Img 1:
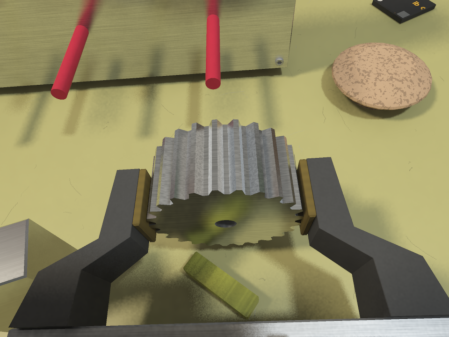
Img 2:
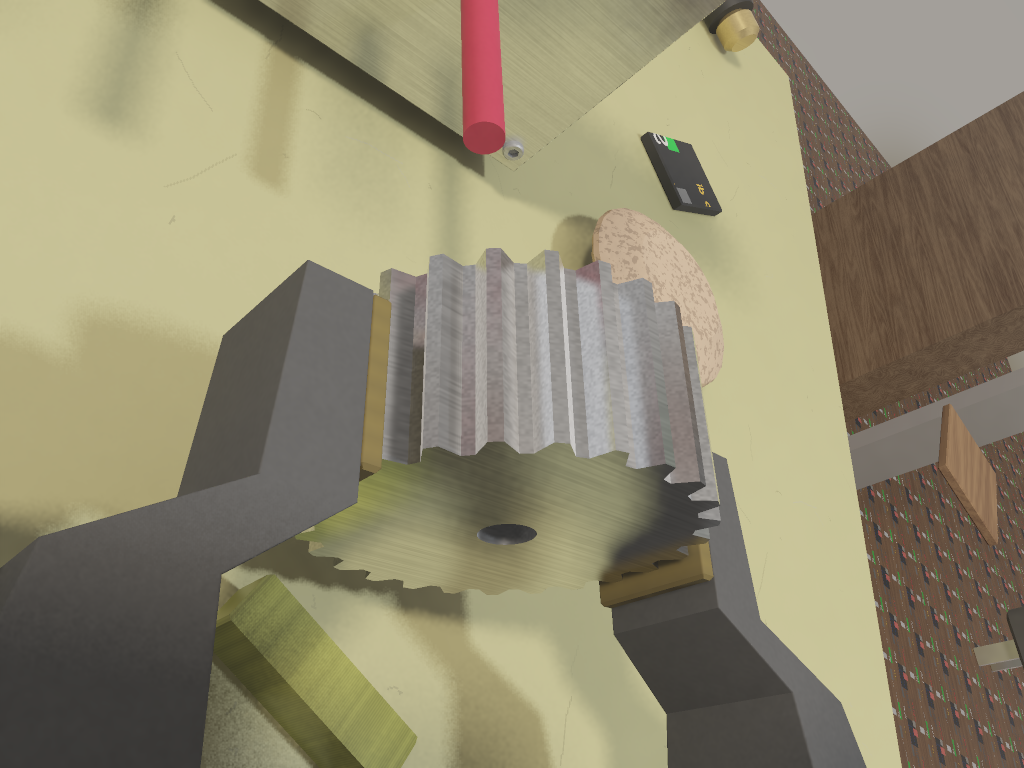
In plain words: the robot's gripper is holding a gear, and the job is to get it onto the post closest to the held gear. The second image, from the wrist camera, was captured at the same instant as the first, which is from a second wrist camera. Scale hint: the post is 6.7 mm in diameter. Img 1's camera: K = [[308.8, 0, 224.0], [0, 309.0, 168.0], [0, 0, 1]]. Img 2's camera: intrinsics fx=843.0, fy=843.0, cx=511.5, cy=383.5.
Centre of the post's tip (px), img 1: [213, 83]
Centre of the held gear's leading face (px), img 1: [224, 163]
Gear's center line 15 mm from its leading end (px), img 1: [225, 200]
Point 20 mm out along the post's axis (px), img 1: [213, 118]
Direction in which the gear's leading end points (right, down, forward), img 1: [-0.02, -0.86, 0.50]
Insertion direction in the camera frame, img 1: [-0.02, -0.85, 0.53]
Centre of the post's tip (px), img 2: [484, 138]
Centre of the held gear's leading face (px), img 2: [503, 368]
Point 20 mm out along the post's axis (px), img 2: [487, 235]
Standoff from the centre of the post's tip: 40 mm
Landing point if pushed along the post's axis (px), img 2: [494, 158]
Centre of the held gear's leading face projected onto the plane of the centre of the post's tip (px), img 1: [222, 86]

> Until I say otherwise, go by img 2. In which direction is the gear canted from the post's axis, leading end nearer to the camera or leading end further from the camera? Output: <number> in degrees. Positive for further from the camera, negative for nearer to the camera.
-1

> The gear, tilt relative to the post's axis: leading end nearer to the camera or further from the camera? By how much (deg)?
1 degree nearer

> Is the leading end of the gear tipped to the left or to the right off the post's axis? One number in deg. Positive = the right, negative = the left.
+1

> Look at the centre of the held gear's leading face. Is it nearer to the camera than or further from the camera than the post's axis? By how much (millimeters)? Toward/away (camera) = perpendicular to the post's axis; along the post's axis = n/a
4 mm further

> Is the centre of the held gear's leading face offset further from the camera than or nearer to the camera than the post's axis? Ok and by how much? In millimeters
4 mm further
